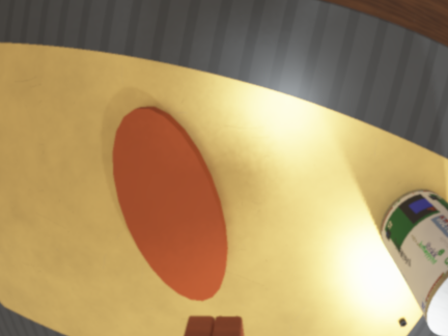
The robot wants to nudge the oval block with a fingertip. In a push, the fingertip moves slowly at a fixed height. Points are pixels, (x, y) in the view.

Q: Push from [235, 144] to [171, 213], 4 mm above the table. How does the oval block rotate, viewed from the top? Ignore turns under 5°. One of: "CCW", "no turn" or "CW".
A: no turn
